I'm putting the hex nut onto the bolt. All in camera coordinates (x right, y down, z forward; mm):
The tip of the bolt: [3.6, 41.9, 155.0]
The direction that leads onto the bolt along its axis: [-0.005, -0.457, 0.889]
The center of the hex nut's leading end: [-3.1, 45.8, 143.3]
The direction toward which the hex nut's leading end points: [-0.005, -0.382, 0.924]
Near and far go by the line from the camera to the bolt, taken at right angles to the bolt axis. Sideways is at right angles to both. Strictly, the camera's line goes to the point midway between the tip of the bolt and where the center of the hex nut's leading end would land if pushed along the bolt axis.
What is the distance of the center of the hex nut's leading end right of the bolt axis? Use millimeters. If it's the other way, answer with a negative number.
-6.8
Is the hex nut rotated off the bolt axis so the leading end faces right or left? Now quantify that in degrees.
0.0 degrees
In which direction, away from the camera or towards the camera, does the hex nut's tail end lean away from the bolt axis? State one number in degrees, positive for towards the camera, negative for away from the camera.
4.7
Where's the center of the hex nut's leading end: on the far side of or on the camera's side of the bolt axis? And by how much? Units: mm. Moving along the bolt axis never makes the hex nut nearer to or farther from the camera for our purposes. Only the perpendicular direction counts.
1.9 mm to the camera's side
